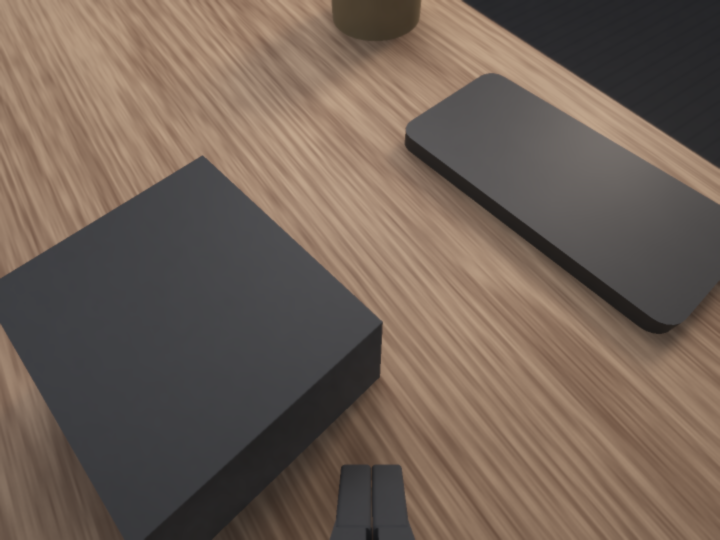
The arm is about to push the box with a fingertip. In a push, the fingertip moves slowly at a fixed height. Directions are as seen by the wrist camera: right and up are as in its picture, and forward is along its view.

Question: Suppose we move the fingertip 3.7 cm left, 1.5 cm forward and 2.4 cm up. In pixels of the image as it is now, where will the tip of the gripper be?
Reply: [271, 398]

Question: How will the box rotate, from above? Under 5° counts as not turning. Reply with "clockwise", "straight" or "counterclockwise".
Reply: straight

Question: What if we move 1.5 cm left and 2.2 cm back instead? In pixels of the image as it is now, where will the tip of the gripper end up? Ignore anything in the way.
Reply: [320, 518]

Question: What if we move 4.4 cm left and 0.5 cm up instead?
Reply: [242, 467]

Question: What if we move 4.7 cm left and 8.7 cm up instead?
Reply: [232, 226]
